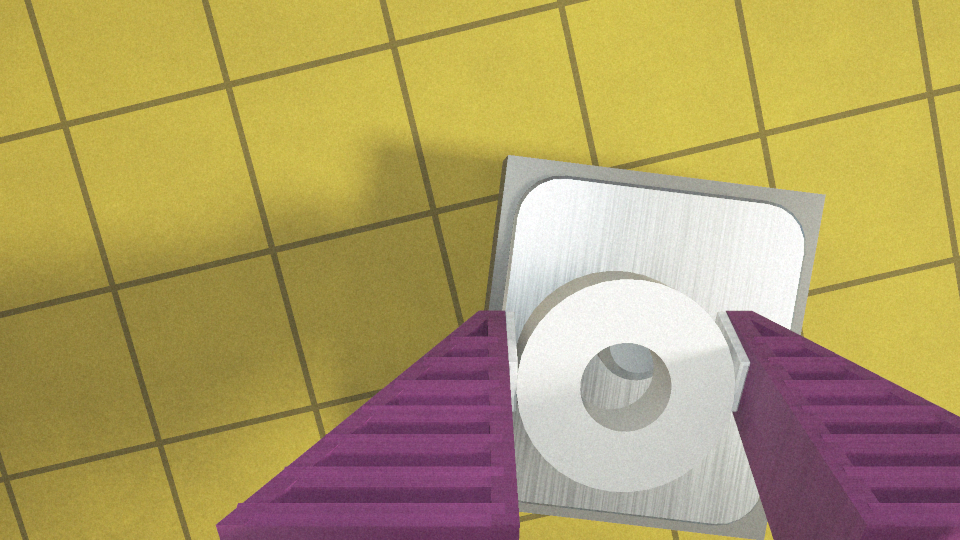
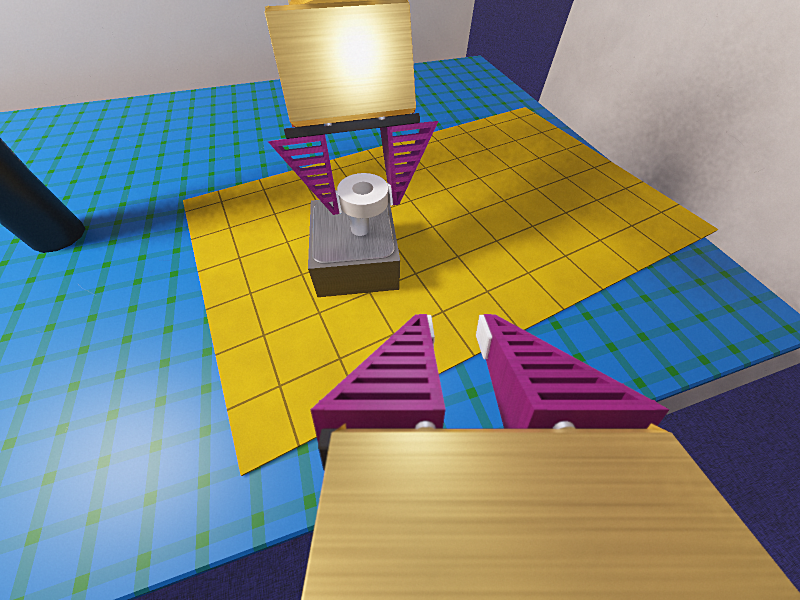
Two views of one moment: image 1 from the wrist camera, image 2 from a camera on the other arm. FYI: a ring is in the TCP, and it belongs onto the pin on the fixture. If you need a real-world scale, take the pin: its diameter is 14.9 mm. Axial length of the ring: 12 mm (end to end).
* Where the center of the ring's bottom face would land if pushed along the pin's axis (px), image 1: (609, 365)

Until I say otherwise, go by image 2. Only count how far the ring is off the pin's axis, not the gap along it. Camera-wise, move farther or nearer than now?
Nearer

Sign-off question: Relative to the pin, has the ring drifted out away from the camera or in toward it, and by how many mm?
Out away from the camera, 5 mm
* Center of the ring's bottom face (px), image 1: (612, 368)
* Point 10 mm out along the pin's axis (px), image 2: (357, 198)
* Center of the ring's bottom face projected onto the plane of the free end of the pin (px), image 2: (364, 204)
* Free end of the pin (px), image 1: (638, 344)
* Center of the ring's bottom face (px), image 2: (363, 202)
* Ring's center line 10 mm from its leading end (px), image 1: (622, 383)
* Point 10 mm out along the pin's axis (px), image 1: (651, 357)
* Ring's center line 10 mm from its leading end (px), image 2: (362, 191)
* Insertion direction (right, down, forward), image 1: [0.00, -0.12, 0.99]

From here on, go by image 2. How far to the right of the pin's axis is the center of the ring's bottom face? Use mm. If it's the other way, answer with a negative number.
+5

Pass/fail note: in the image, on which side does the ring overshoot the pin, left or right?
Right
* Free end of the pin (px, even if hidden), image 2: (358, 209)
